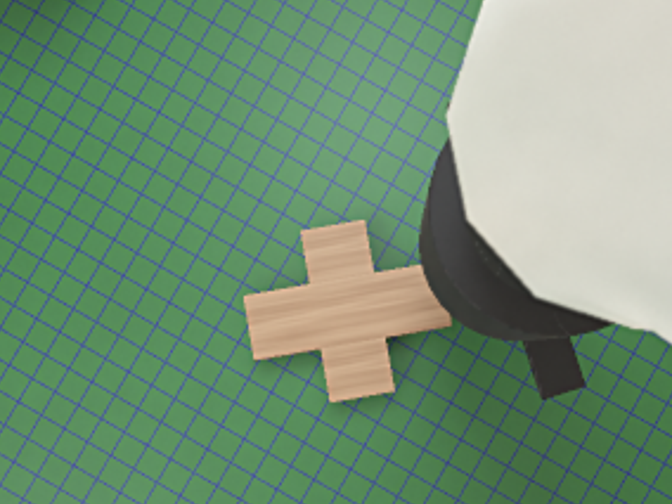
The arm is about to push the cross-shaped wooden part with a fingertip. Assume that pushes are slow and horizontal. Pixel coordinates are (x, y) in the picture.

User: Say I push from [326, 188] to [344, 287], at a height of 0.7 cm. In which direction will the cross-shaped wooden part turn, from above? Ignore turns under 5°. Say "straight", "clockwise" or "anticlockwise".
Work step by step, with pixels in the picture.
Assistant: In the picture, it goes mostly down.
The center of mass is at [348, 311].
The push's line passes through the center of mass.
Pushing down, through the center of mass, slides it with almost no turn.
Answer: straight
